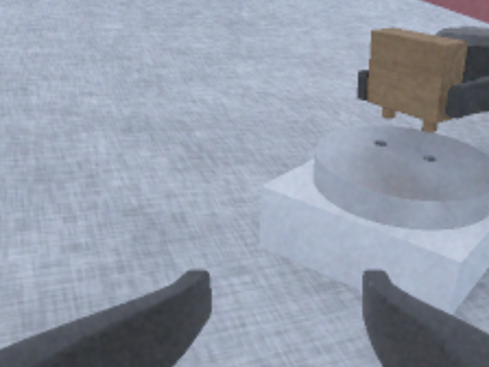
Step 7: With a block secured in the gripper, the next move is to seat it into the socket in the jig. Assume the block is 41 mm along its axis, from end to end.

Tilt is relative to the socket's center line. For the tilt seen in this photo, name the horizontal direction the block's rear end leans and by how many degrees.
Left, 5°

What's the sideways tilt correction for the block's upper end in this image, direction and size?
Right, 5°
